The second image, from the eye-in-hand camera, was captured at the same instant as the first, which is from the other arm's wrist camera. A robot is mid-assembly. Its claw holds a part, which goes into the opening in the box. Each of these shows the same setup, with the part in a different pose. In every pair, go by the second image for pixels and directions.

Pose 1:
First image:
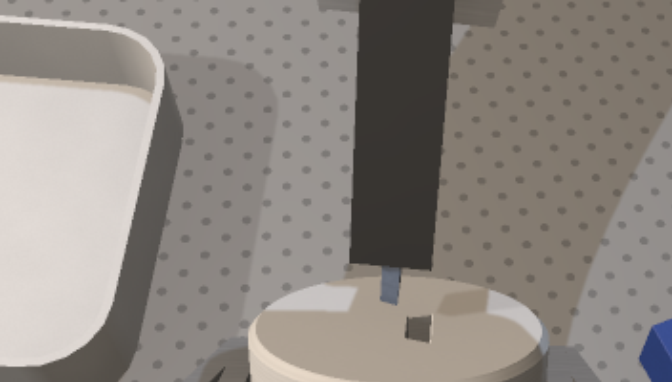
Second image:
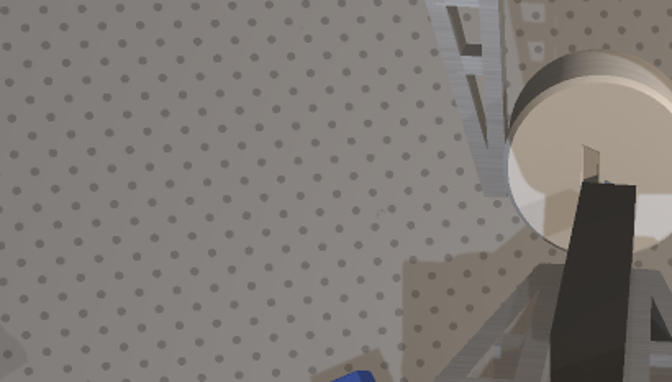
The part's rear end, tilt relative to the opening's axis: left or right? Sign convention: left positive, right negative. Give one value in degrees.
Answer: 4

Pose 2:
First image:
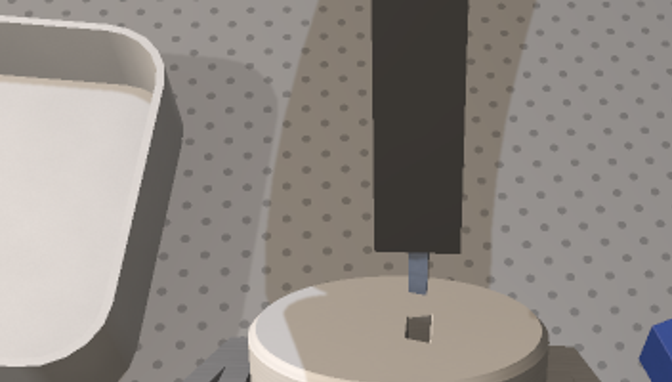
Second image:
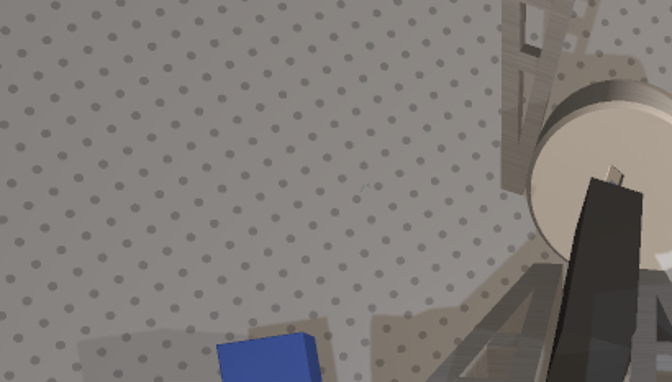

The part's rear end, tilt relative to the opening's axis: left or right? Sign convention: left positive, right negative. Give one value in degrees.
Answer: 0

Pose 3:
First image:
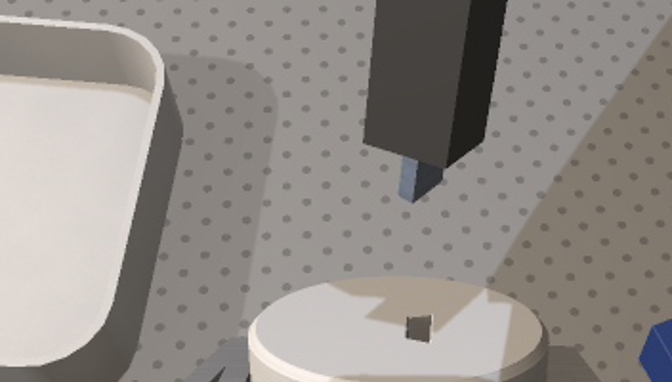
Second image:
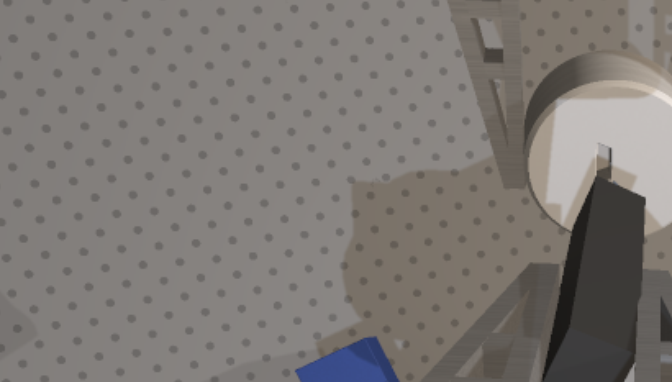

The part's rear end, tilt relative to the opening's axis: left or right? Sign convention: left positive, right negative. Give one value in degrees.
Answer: 6

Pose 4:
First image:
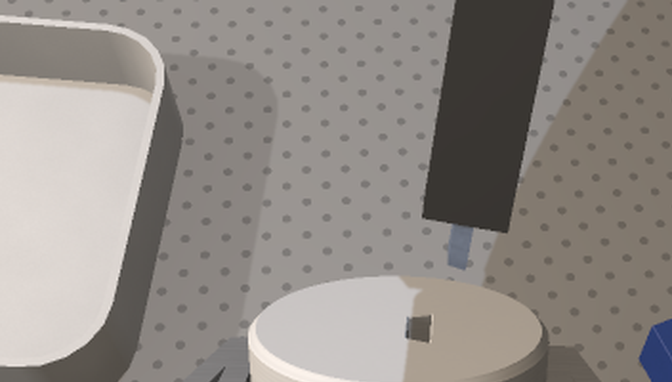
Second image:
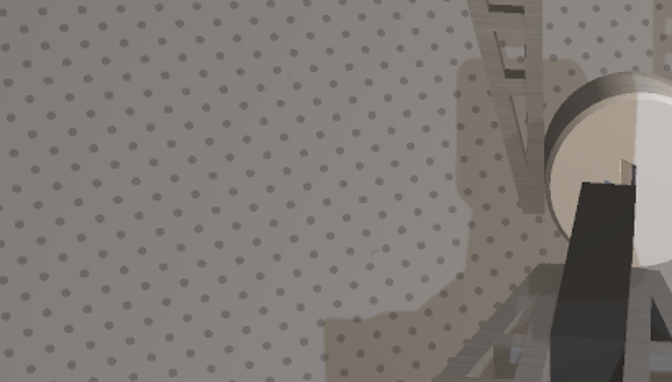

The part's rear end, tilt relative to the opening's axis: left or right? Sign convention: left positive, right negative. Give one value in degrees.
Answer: 8
